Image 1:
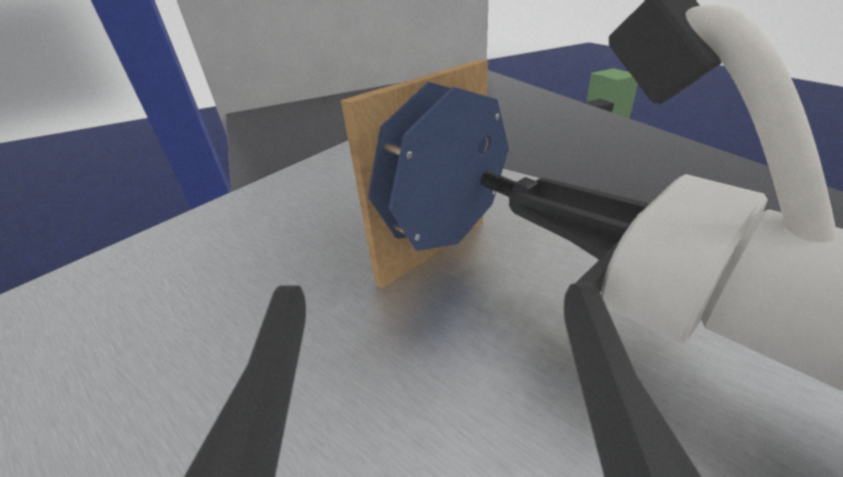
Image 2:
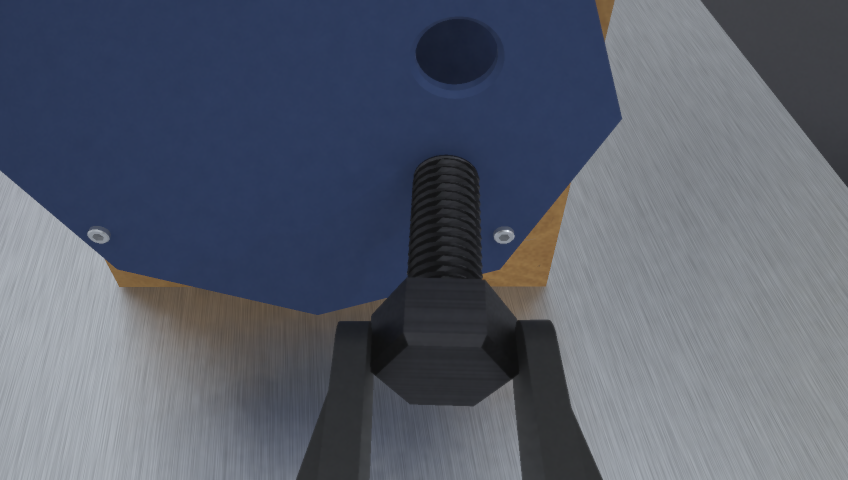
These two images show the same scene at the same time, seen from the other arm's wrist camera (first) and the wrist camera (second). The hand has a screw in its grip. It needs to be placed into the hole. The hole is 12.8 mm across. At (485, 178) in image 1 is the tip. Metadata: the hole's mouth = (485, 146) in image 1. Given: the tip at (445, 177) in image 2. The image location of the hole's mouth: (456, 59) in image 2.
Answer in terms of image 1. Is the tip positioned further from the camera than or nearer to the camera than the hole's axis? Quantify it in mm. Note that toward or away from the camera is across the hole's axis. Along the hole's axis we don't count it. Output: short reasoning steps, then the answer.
Image 1: tip at (485, 178), hole at (485, 146)
Image 2: tip at (445, 177), hole at (456, 59)
Let g be the gap along the axis, d the offset away from image 1's camera, and s the offset downward in image 1
s ≈ 20.4 mm
In image 1 it looks 7.2 mm out along the axis: 0.82 g + 0.58 d - 0.03 s = 7.2
In image 2 it looks -3.4 mm across the axis (right is positive): 0.8 d - 0.6 s = -3.4
Solving: g = 1.7 mm, d = 11.0 mm
=> further, 11.0 mm
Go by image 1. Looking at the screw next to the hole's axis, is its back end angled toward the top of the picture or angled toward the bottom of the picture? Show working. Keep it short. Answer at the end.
Tip at (485, 178)
20 mm back along its center line: (507, 187)
If it were straight, that would be at (508, 186)
The difference has a component of 0.9 px toward the bottom of the picture
At about 1.5 px/mm, that's 0.9 / 1.5 = 0.6 mm
Its back end leans asin(0.6 / 20) = 2° that way, so its tip points toward the top of the picture
=> down
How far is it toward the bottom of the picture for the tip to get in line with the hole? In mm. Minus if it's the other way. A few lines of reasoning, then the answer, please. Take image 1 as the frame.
Tip at (485, 178), hole at (485, 146)
Gap along the axis ≈ 1.6 mm
Pushed straight in, it lands at (483, 177)
Its miss has a component of 30.0 px toward the bottom of the picture
Scale that way ≈ 1.47 px/mm
Offset = 30.0 / 1.47 = 20.4 mm
=> -20.4
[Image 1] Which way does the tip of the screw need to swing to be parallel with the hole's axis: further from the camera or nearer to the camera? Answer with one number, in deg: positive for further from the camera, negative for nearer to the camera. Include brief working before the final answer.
If it were straight, the screw would be seen about 56° from end-on
It's seen about 55° from end-on
Its back end leans 56 - 55 = 1° nearer to the camera, so its tip points further from the camera
=> -1
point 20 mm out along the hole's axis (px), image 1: (509, 153)
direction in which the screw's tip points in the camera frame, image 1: [-0.66, -0.41, 0.63]
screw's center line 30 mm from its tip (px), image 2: (444, 319)
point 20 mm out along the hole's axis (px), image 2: (462, 146)
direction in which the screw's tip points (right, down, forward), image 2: [0.03, -0.76, 0.65]
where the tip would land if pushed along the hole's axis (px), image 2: (445, 171)
